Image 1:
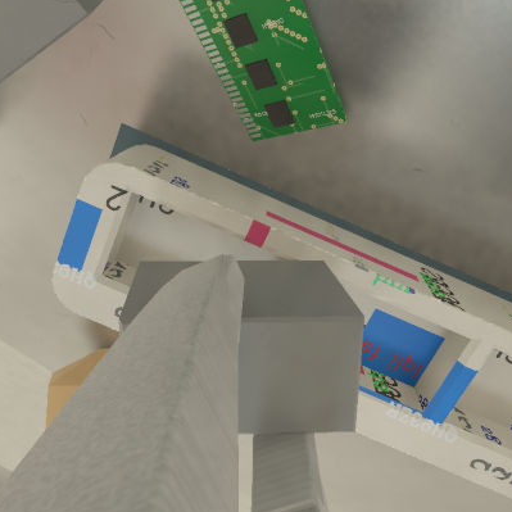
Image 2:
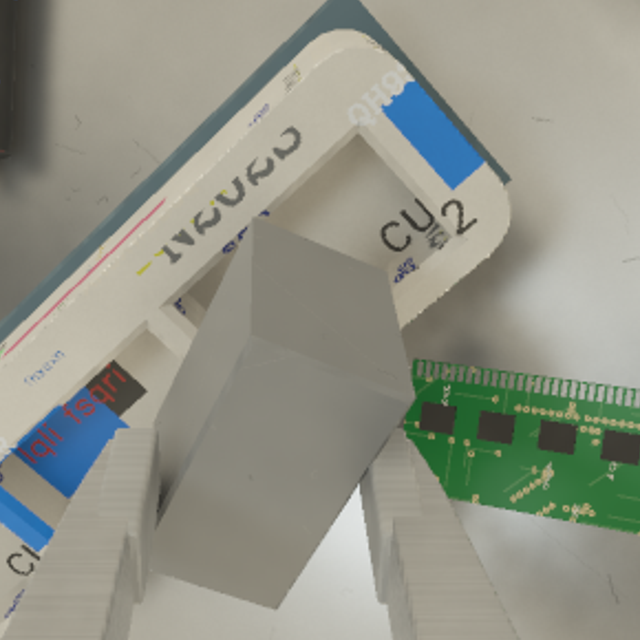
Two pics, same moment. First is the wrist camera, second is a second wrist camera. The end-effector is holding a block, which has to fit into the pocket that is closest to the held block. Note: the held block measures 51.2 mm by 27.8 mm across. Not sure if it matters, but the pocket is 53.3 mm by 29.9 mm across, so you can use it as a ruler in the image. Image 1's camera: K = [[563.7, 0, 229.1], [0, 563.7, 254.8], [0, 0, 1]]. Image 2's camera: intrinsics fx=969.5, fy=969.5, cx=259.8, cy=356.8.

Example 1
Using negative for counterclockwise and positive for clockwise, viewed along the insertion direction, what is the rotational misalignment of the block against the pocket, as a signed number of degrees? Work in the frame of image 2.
-22°
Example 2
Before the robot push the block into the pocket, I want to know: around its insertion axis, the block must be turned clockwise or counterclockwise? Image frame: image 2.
Clockwise
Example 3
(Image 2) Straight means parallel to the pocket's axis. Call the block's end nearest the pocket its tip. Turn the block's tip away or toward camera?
away
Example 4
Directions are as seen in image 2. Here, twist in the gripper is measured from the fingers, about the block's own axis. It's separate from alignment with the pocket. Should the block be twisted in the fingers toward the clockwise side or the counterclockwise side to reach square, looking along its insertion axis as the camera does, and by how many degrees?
the counterclockwise side, 24 degrees
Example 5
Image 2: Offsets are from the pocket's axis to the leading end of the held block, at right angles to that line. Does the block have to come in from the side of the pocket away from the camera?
Yes
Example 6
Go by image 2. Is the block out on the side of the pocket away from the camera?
Yes
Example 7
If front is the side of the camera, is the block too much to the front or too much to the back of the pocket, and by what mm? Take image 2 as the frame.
Too much to the back, 9.4 mm.
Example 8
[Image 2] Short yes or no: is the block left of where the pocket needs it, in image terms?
Yes
